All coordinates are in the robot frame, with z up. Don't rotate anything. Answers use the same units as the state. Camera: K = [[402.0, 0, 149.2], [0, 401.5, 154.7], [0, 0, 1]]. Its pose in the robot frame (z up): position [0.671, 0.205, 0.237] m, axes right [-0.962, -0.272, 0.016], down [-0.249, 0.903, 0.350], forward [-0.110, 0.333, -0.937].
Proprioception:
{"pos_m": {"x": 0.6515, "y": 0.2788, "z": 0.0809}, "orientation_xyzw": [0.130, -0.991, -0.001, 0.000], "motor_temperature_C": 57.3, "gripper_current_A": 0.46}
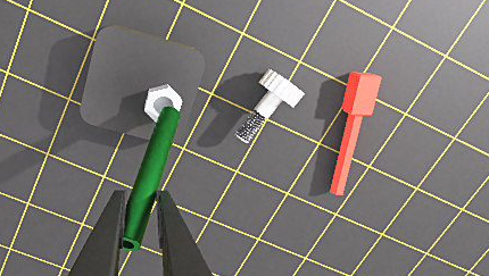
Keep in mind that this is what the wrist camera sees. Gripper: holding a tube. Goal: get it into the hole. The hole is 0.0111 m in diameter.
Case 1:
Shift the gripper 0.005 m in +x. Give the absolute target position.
{"x": 0.6565, "y": 0.2788, "z": 0.0809}

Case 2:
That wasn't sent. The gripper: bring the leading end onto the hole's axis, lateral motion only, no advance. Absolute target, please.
{"x": 0.6555, "y": 0.2769, "z": 0.0809}
